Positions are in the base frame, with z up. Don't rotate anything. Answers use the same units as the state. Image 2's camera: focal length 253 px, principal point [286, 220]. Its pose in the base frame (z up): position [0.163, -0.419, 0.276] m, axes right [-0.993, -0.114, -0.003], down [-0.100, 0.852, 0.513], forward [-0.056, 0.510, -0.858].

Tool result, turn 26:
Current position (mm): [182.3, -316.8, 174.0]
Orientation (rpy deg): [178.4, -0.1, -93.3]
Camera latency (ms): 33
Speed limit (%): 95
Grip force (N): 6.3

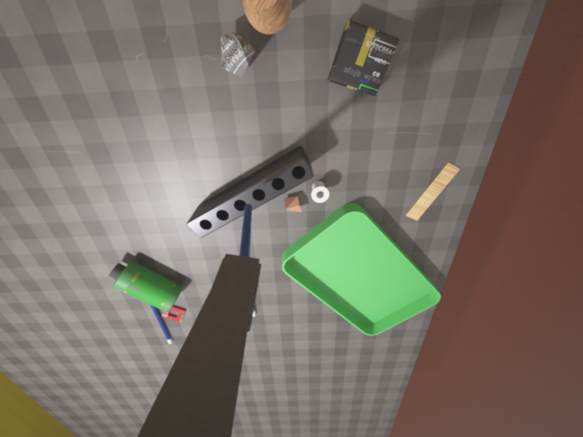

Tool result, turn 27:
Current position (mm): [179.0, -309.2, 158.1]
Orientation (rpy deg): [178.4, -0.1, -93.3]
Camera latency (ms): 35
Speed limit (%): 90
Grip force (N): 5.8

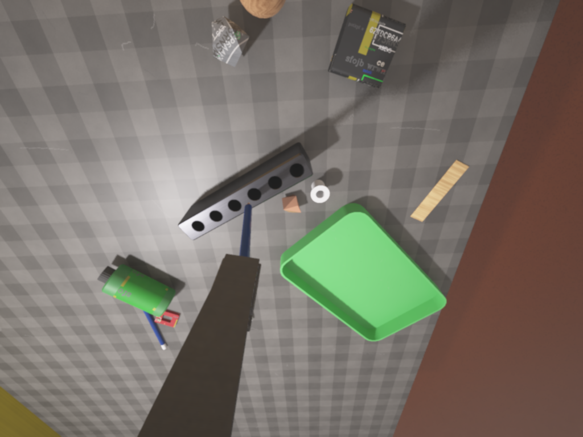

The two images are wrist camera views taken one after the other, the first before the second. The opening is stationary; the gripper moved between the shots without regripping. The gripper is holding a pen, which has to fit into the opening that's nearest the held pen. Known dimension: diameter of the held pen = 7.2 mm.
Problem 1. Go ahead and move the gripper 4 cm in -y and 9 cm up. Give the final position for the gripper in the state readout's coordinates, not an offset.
[179.0, -349.2, 248.1]
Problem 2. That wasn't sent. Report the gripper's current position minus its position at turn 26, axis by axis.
[-3.3, 7.6, -15.9]
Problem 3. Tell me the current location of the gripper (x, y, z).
[179.0, -309.2, 158.1]
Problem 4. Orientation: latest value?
[178.4, -0.1, -93.3]
